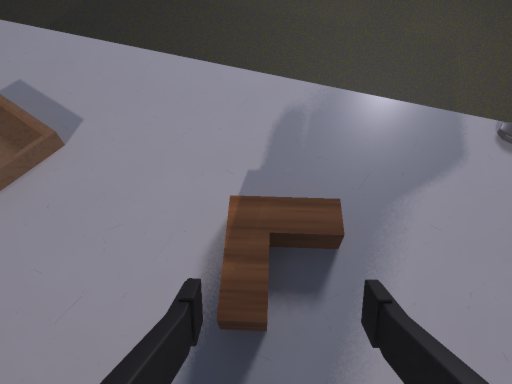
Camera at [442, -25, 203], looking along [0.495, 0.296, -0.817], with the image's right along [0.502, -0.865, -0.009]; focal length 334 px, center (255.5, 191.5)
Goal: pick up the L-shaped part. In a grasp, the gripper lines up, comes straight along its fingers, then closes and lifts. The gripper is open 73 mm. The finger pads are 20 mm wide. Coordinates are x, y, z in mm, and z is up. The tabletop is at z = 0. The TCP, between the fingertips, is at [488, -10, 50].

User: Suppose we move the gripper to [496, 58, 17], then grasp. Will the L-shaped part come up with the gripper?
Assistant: No

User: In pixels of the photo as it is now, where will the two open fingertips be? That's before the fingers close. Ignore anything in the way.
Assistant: [125, 249] and [245, 250]

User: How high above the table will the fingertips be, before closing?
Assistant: 17 mm
